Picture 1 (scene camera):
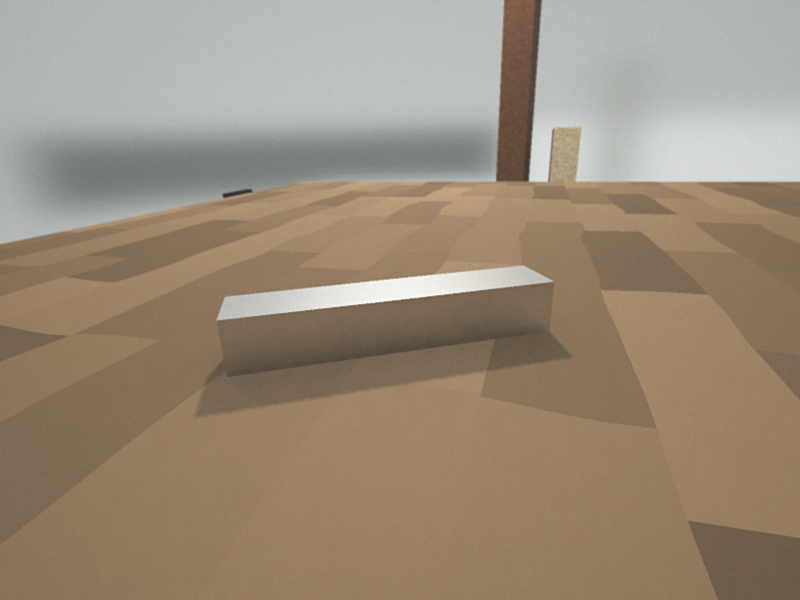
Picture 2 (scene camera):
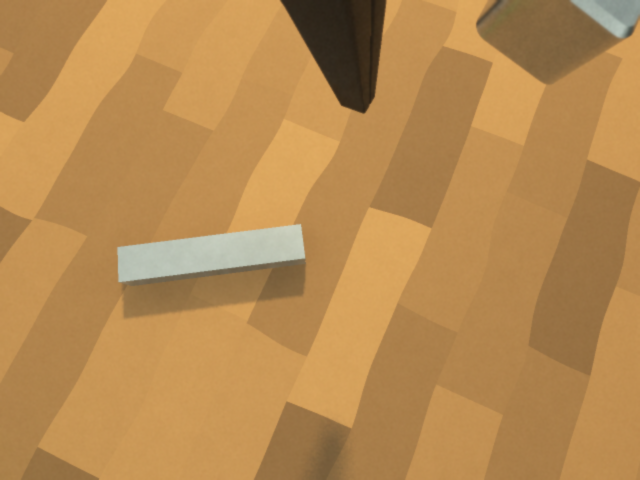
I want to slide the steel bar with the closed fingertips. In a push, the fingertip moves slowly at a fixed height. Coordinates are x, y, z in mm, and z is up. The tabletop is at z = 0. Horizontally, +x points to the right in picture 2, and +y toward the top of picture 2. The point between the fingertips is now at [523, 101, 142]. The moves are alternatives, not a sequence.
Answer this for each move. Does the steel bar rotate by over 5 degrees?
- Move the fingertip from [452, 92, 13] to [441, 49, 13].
Yes.
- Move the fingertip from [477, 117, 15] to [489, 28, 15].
Yes.
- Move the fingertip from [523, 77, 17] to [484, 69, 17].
No.
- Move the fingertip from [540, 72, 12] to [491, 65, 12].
No.
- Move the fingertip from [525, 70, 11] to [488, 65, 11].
No.
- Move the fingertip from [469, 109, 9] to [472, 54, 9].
Yes.
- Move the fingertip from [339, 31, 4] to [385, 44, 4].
No.
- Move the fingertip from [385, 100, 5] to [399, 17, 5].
Yes.
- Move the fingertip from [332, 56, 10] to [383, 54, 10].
No.
